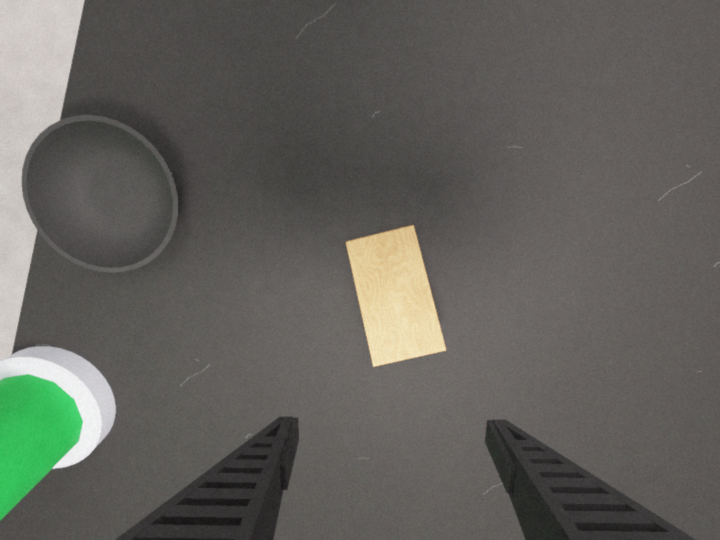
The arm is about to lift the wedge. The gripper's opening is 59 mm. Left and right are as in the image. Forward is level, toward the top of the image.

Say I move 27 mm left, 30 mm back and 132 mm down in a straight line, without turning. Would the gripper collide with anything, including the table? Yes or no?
Yes
